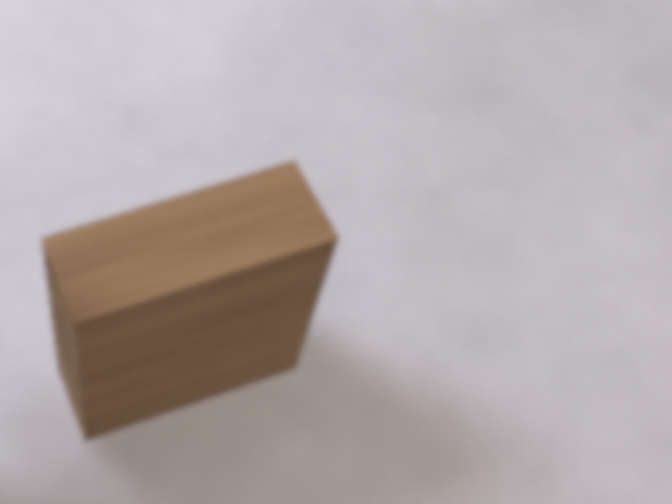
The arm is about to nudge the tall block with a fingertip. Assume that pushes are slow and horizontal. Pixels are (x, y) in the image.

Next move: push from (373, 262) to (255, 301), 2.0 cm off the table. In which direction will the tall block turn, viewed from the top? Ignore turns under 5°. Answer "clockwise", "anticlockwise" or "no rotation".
no rotation
